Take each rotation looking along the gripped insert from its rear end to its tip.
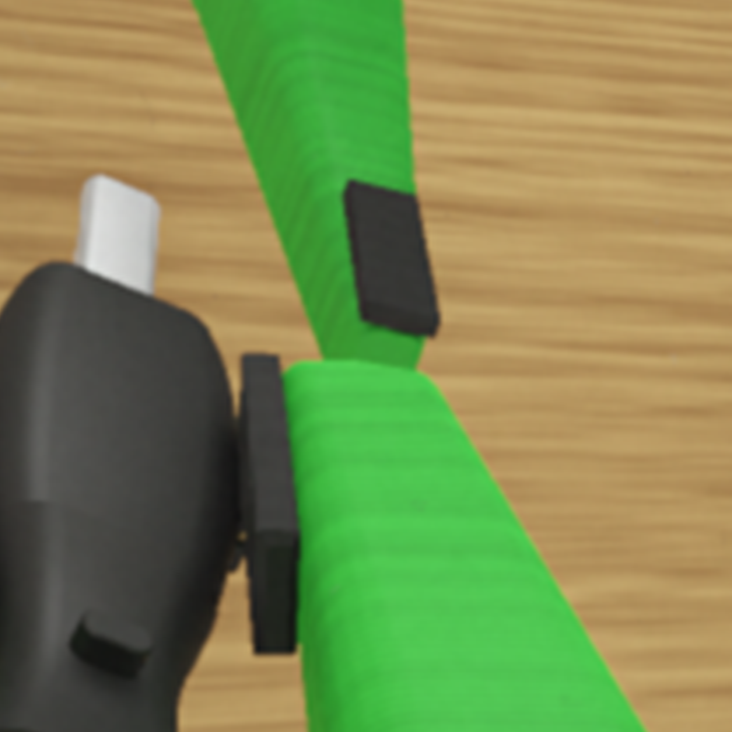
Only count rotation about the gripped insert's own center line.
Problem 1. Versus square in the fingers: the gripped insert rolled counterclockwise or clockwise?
clockwise
